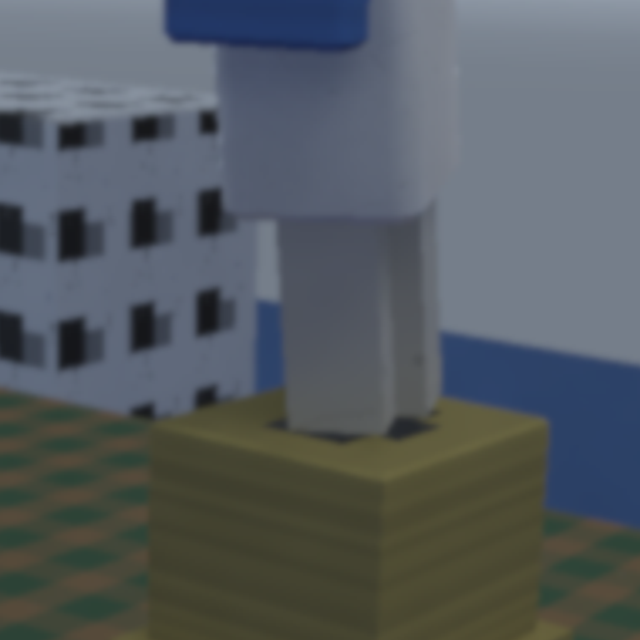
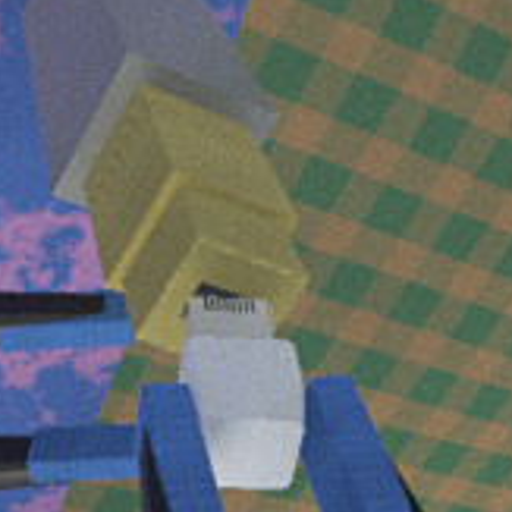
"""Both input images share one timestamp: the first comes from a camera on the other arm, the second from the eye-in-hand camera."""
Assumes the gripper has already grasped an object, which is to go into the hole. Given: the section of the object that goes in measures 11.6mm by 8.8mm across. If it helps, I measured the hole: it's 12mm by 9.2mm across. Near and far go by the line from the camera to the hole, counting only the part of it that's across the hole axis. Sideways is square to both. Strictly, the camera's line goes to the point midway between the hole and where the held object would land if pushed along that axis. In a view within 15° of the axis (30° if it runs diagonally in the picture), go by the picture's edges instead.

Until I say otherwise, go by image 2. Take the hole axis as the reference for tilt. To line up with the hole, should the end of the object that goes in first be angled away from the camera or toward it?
toward
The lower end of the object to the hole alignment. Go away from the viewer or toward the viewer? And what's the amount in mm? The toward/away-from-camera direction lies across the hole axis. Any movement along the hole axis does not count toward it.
toward, 0.2 mm
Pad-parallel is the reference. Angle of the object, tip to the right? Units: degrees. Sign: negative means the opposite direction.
8
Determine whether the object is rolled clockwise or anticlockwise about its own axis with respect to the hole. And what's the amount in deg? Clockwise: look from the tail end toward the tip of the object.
anticlockwise, 23 degrees
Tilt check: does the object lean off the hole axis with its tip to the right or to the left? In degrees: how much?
right, 6 degrees
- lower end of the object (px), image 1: [356, 403]
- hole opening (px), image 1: [353, 418]
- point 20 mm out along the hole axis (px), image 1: [364, 127]
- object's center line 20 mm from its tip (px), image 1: [342, 117]
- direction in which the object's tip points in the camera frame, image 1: [0.04, 0.93, 0.38]
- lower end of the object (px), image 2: [225, 315]
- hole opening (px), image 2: [223, 310]
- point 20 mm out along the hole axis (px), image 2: [253, 396]
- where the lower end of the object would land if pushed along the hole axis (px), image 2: [223, 311]
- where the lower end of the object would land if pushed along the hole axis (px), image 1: [355, 418]
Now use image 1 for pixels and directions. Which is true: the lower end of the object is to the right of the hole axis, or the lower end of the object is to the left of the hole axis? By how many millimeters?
right, 0.2 mm
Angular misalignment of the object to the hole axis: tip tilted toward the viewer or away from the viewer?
away
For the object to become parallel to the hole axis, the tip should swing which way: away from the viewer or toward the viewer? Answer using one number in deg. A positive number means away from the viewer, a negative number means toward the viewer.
-7
